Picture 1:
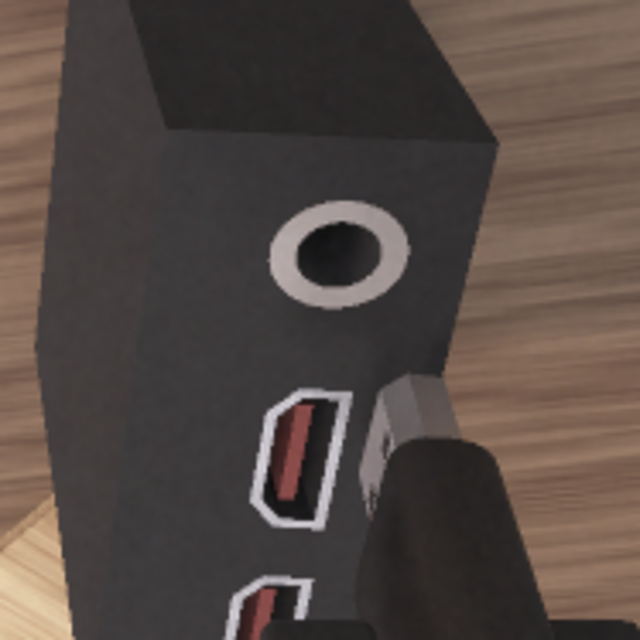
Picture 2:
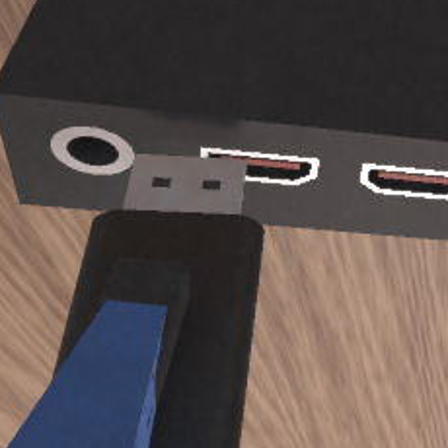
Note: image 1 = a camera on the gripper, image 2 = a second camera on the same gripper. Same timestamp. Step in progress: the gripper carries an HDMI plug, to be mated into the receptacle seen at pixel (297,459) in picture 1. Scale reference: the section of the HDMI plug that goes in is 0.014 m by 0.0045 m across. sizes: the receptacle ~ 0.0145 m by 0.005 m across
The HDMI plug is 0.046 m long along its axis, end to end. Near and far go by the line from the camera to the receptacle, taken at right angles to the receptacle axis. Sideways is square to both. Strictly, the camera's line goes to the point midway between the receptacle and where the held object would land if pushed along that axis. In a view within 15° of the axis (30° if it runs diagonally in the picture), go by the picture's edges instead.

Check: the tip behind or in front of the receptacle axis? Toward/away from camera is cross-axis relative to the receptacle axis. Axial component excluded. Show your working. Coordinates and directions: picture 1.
Picture 1: tip at (397, 432), receptacle at (297, 459)
Picture 2: tip at (192, 163), receptacle at (259, 167)
Let g be the gap along the axis, d the offset away from picture 1's camera, and s the offset to the right in picture 1
s ≈ 8.5 mm
In picture 1 it looks -0.5 mm out along the axis: 0.74 g + 0.67 d - 0.03 s = -0.5
In picture 2 it looks 0.8 mm out along the axis: 0.82 g - 0.27 d - 0.51 s = 0.8
Solving: g = 4.5 mm, d = -5.3 mm
Final answer: In front

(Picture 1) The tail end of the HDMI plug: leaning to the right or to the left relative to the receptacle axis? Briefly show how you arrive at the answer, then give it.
Tip at (397, 432)
10 mm back along its center line: (424, 537)
If it were straight, that would be at (438, 533)
The difference has a component of 14.5 px to the left
At about 13.56 px/mm, that's 14.5 / 13.56 = 1.1 mm
Its tail end leans asin(1.1 / 10) = 6° that way, so its tip points to the right
Final answer: Left
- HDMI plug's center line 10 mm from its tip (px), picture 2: (180, 232)
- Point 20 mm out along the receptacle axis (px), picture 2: (235, 295)
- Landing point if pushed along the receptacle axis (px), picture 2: (199, 137)
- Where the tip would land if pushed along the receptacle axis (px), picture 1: (380, 392)
